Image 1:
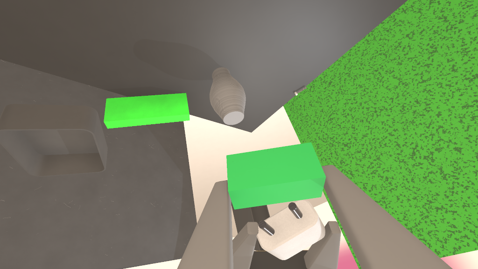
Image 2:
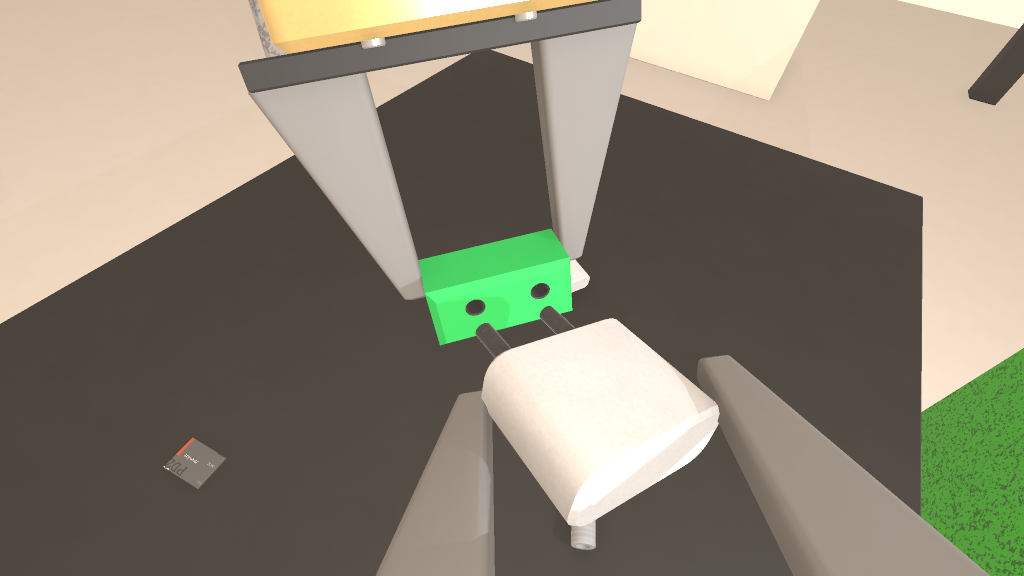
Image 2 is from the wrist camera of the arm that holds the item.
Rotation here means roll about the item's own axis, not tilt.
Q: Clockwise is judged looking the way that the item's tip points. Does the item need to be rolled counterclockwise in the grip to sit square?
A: yes
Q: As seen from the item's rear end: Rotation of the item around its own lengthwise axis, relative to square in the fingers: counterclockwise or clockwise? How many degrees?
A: clockwise, 20°
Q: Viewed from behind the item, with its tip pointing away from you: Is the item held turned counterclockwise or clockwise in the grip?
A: clockwise
